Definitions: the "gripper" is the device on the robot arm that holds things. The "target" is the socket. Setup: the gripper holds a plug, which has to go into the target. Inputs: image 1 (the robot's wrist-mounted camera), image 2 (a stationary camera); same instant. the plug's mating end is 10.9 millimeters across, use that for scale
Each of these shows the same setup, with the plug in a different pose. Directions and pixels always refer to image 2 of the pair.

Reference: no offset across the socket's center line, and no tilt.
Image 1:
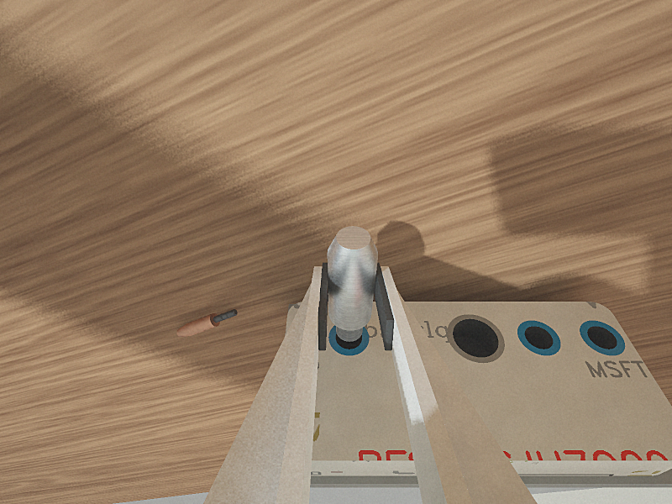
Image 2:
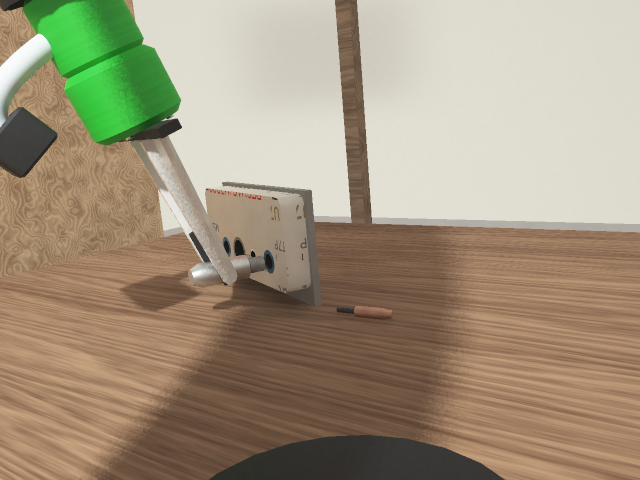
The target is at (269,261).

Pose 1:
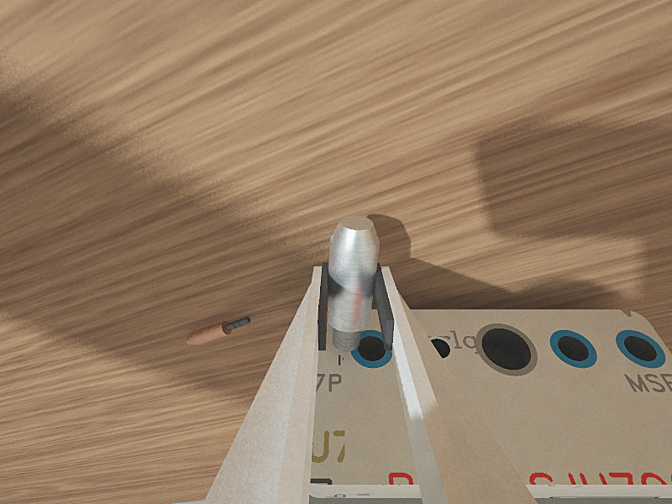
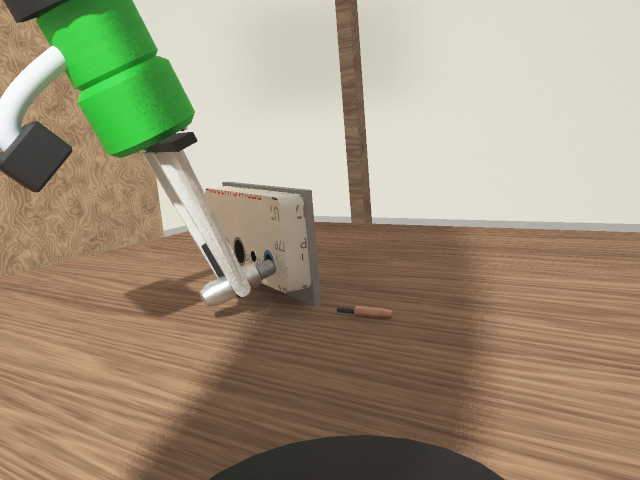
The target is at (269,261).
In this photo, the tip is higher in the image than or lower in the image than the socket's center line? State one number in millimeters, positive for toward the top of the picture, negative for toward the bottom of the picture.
-3.2

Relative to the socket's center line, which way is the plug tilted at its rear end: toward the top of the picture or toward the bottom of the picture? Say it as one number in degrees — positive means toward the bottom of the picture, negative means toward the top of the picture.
13

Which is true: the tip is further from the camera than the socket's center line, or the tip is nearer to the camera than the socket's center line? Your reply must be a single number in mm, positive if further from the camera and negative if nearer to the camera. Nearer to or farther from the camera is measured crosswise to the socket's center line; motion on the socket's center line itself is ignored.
-9.9

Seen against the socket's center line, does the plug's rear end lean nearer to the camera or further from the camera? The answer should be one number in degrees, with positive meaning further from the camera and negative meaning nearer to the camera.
7

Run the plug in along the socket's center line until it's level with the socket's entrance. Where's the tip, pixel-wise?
(275,265)

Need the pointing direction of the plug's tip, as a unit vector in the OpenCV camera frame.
[0.84, -0.40, 0.38]

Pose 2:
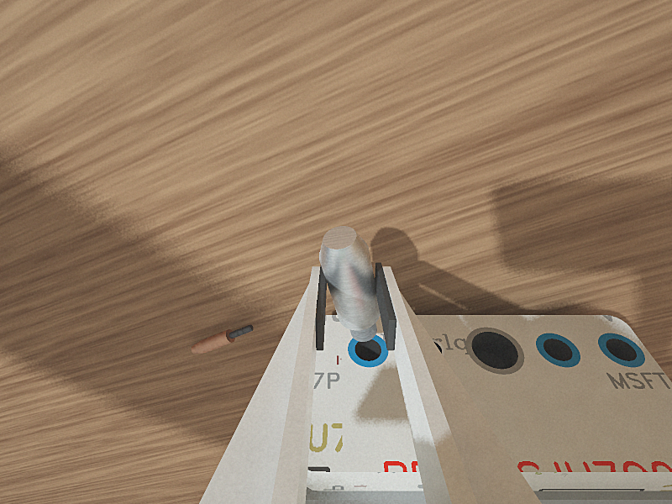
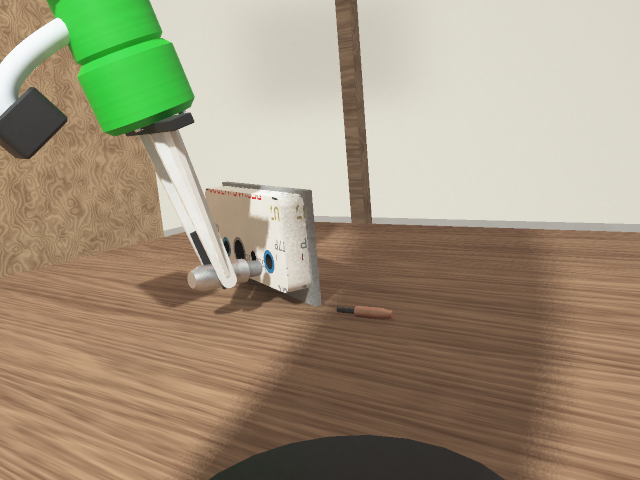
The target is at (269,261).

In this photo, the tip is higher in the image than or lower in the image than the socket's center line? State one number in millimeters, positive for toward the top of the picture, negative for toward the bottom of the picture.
-2.7

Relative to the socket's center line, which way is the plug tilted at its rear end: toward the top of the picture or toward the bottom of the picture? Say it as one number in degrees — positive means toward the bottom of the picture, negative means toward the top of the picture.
-1

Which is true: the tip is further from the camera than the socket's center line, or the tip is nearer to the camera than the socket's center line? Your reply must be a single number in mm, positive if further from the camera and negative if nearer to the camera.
-1.2

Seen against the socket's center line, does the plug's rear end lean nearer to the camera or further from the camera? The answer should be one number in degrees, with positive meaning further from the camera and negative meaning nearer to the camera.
-12

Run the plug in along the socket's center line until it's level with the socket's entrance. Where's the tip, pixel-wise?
(270,265)

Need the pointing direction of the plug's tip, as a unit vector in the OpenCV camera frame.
[0.75, -0.12, 0.66]
